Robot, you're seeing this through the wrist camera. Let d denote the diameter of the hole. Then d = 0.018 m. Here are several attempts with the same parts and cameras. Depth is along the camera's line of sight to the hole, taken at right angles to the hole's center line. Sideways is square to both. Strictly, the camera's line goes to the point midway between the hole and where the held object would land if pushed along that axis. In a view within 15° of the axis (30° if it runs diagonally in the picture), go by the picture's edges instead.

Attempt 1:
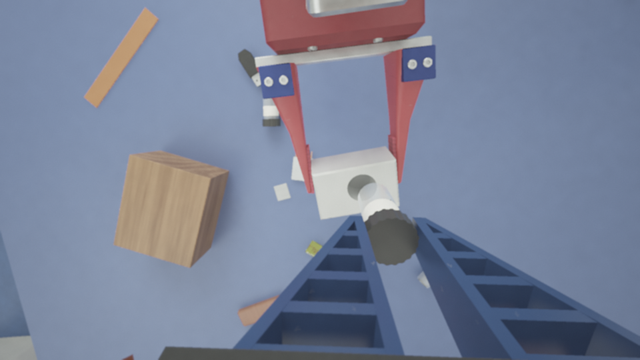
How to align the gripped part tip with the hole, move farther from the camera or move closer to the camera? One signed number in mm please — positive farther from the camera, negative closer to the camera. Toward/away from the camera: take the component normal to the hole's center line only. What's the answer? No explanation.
8.6
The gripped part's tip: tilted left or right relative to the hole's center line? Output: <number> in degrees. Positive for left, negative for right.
-1
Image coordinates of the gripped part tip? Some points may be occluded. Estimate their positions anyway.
[373, 197]
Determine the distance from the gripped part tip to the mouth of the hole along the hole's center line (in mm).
30.1 mm

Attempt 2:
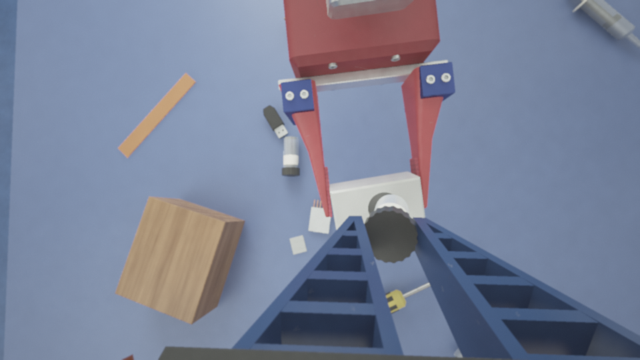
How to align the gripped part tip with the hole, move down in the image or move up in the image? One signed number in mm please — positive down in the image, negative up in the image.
3.2
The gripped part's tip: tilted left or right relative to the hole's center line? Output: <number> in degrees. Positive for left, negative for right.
-13
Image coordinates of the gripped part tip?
[391, 209]
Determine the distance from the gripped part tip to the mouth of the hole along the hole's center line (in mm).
16.4 mm

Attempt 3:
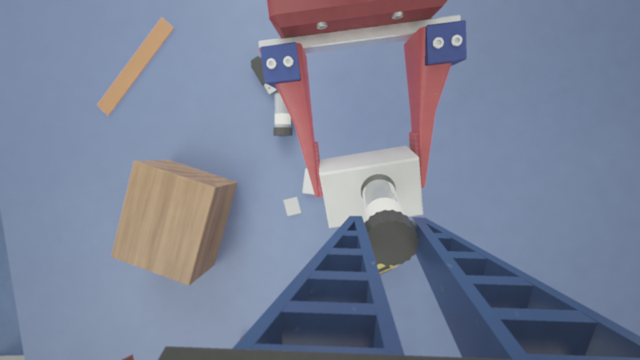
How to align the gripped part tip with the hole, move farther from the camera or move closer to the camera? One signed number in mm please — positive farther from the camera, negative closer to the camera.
0.4
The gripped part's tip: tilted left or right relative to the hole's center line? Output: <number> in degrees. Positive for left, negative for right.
-5
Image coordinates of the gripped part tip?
[378, 193]
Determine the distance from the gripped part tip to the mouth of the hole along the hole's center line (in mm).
4.7 mm

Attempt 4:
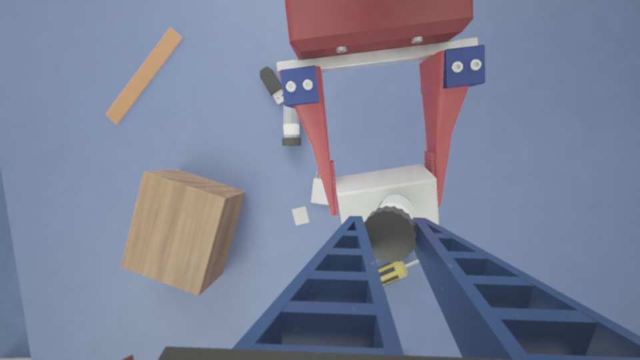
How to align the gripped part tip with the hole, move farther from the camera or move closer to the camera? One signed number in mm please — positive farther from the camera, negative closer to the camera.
2.5
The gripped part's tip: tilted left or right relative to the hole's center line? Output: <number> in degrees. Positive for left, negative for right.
-10
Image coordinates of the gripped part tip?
[396, 210]
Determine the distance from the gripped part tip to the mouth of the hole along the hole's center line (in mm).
4.7 mm

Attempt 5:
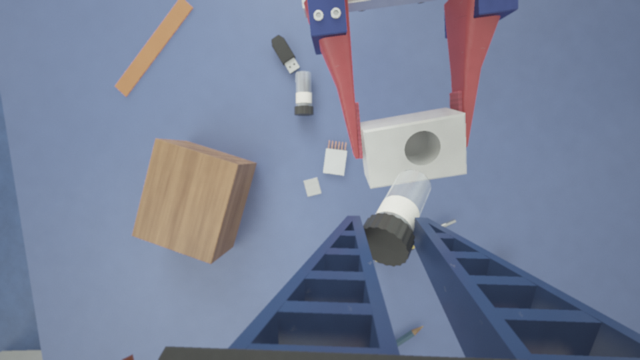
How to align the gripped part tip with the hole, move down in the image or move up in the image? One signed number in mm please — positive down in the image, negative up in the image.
-12.9
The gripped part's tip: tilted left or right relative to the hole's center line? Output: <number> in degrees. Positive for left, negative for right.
-28
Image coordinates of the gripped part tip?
[413, 182]
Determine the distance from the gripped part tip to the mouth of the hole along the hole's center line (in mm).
15.7 mm
